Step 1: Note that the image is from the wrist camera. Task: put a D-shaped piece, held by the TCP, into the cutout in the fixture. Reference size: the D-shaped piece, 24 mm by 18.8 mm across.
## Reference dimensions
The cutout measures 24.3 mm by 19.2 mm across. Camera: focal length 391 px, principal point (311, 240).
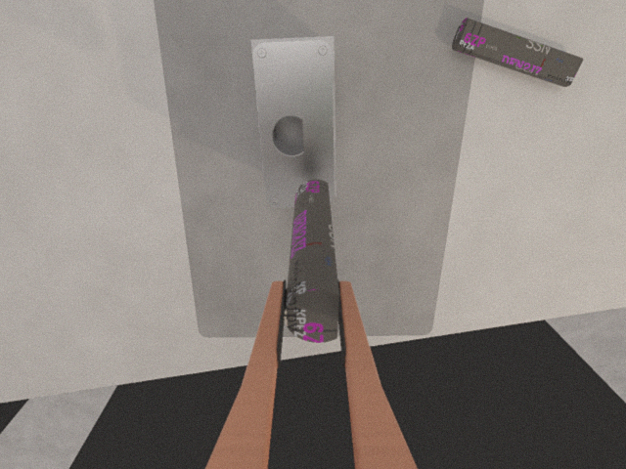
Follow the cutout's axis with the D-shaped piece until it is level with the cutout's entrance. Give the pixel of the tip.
(313, 180)

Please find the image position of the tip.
(315, 198)

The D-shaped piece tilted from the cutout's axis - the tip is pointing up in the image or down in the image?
Up

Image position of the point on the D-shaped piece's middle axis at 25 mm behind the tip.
(316, 218)

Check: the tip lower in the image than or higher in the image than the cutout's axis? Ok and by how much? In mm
28.7 mm lower

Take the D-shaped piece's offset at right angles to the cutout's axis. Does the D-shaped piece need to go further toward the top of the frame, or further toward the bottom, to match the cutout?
Further toward the top

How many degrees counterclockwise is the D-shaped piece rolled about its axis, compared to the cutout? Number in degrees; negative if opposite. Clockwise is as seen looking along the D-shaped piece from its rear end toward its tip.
-2

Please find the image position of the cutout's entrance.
(291, 136)

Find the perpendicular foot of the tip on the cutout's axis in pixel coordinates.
(289, 148)

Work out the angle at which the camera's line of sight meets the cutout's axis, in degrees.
9

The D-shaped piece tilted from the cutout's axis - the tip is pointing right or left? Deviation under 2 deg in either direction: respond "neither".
neither
